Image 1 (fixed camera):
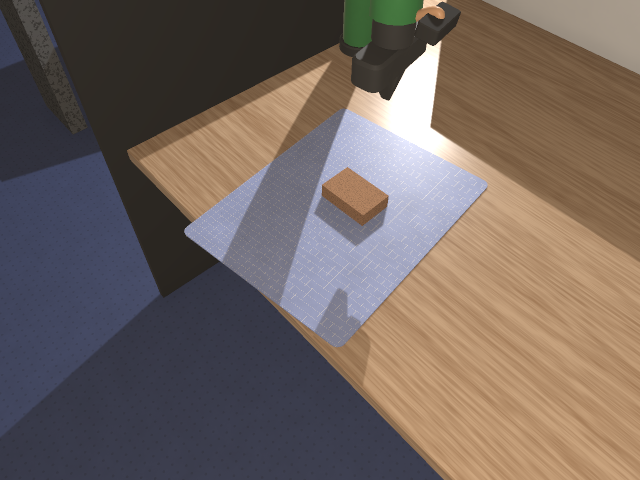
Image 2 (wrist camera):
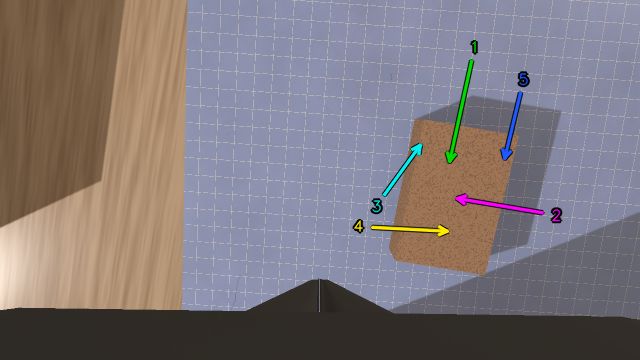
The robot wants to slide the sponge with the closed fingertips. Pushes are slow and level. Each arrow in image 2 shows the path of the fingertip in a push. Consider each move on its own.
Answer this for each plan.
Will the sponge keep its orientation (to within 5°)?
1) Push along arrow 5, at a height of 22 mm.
No.
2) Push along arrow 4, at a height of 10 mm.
No.
